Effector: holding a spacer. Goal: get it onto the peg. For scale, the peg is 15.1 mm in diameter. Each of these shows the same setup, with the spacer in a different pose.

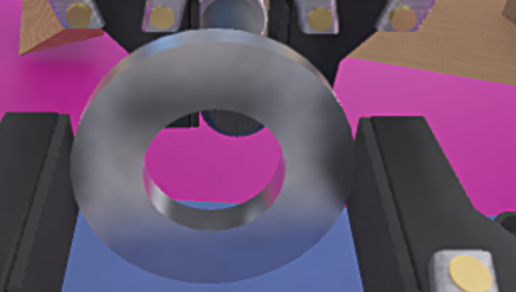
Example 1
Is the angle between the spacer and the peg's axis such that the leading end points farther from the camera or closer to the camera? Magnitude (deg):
0.1 degrees farther

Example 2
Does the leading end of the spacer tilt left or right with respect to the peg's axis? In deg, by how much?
2.1 degrees left

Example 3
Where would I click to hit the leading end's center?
(212, 153)

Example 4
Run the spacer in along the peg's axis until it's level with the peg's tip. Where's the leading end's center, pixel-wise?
(212, 114)

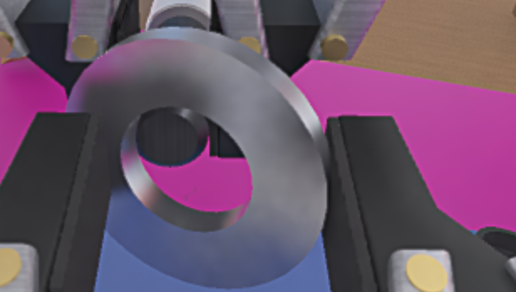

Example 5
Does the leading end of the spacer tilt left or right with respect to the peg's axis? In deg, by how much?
20.2 degrees right

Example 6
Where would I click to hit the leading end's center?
(196, 153)

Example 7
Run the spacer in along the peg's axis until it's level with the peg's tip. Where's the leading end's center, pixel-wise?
(197, 127)

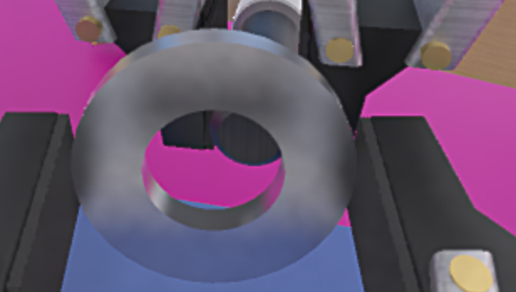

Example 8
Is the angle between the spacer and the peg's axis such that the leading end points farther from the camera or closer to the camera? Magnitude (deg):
2.7 degrees farther

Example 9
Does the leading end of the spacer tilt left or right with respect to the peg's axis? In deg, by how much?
9.2 degrees left

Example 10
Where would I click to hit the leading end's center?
(213, 153)

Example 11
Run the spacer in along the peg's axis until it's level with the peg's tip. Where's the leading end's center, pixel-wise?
(219, 132)

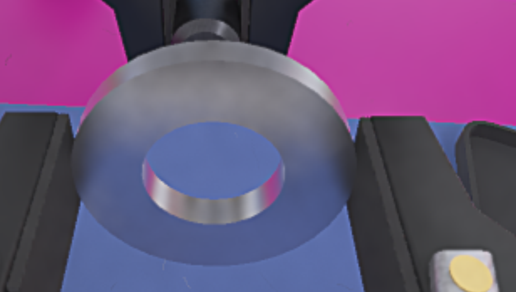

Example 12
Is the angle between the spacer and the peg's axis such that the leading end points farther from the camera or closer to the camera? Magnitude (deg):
0.1 degrees farther

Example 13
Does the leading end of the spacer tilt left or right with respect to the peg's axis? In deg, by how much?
0.1 degrees left

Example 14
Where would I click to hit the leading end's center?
(213, 152)

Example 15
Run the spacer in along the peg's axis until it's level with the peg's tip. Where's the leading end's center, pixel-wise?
(214, 54)
